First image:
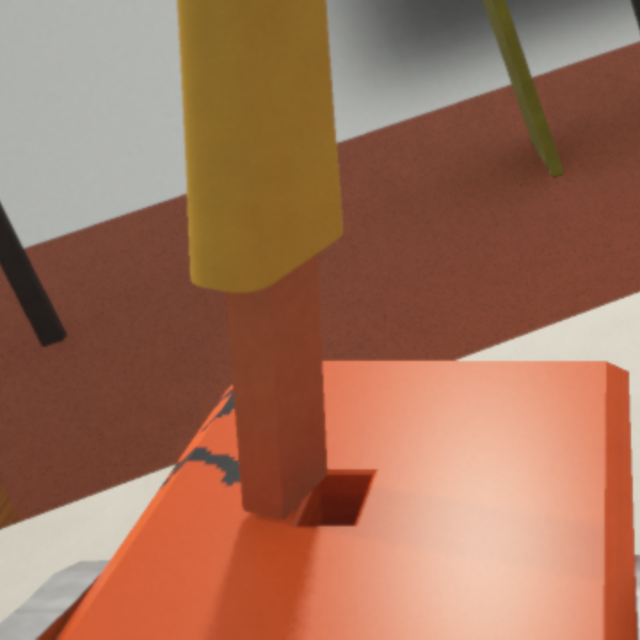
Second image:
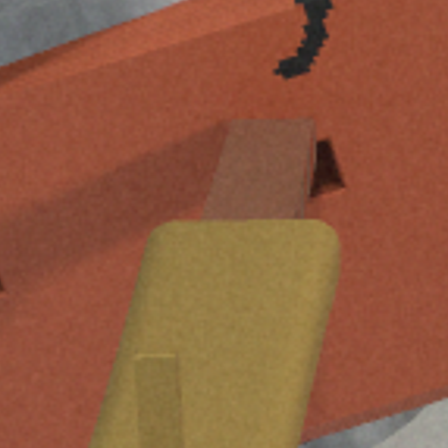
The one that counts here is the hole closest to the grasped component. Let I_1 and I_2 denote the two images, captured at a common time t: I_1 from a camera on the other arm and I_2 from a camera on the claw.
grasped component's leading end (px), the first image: (286, 493)
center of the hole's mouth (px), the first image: (335, 496)
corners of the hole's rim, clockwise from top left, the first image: (319, 471), (373, 471), (353, 523), (295, 524)
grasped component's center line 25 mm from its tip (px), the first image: (257, 32)
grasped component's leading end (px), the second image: (274, 137)
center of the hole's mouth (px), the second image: (291, 178)
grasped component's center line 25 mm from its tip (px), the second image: (211, 382)
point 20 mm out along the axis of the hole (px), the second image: (257, 351)
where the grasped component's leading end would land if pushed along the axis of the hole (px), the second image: (275, 136)
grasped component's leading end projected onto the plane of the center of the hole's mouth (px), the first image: (286, 497)

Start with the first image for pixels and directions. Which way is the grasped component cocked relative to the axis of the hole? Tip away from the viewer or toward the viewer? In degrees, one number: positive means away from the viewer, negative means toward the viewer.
2.6

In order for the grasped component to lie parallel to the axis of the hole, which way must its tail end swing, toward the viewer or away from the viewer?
away

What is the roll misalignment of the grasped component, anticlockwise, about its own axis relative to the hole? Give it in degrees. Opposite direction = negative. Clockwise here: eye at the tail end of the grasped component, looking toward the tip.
-16.7

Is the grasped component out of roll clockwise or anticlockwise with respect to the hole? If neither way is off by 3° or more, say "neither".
clockwise

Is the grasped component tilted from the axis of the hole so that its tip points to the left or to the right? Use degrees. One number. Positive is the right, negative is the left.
-1.4

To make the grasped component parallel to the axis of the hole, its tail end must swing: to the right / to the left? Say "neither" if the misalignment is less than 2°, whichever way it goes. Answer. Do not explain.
neither
